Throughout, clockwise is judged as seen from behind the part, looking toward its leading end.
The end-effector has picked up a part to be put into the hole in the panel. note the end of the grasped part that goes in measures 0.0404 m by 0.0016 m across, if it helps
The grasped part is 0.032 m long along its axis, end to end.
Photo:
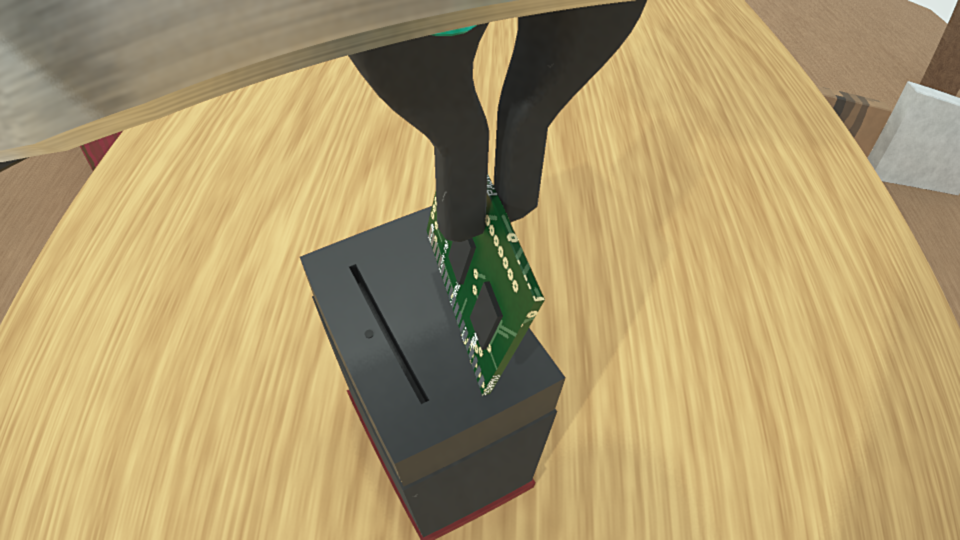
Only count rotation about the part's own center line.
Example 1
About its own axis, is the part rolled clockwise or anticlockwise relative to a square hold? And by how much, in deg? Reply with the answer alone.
clockwise, 11°
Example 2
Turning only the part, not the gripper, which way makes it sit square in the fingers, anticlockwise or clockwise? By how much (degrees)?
anticlockwise, 11°
